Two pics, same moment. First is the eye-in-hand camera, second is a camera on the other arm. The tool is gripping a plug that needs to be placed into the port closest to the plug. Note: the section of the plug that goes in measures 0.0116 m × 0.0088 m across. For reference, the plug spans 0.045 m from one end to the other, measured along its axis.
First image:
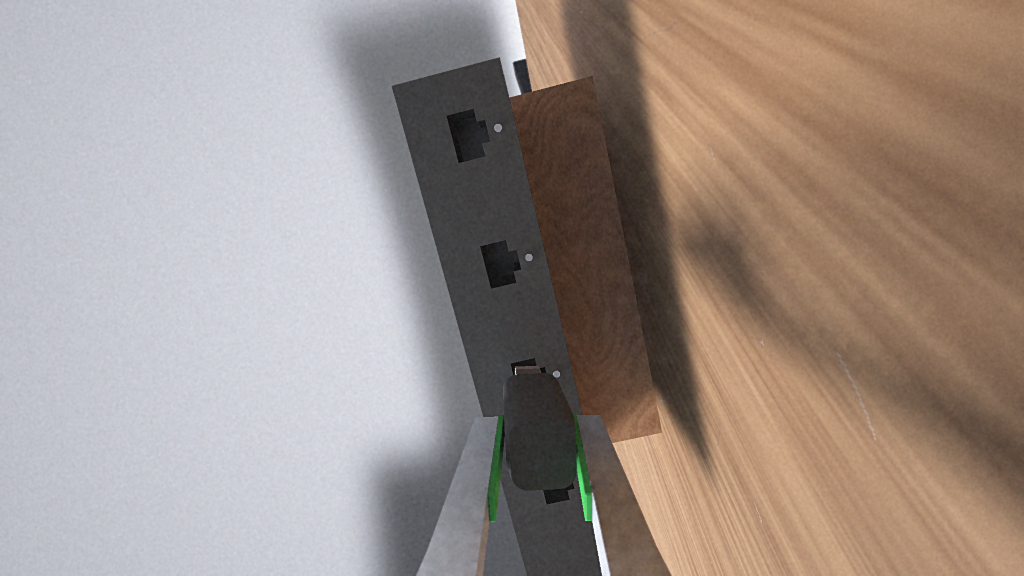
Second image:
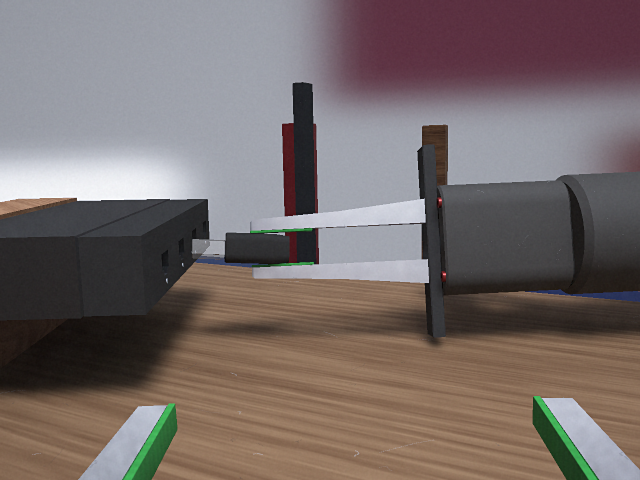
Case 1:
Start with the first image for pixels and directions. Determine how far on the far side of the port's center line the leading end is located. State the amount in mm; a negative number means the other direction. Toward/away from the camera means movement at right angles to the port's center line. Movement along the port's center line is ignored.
-0.3
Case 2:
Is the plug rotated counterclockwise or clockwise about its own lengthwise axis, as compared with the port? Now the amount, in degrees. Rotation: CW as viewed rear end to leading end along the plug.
clockwise, 11°
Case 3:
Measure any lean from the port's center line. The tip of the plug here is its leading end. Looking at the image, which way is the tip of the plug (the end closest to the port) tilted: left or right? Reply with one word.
left
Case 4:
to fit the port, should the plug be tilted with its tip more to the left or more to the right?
right
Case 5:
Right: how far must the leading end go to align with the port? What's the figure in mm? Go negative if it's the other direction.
0.0
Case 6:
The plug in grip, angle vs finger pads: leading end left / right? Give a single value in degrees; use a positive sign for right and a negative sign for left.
-4
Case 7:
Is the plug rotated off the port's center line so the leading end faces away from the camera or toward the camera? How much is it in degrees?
away, 7°
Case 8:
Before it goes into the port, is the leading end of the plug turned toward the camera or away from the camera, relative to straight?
away
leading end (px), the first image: (527, 386)
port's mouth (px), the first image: (527, 380)
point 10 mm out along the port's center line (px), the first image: (528, 394)
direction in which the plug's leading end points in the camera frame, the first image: [-0.03, -0.09, 1.00]
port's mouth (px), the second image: (181, 247)
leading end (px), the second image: (192, 246)
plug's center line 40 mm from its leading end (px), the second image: (278, 249)
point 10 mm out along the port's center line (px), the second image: (203, 246)
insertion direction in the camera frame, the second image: [-1.00, 0.02, -0.03]
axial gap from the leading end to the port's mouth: 5.1 mm
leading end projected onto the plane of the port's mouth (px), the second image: (181, 246)
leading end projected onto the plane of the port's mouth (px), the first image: (527, 379)
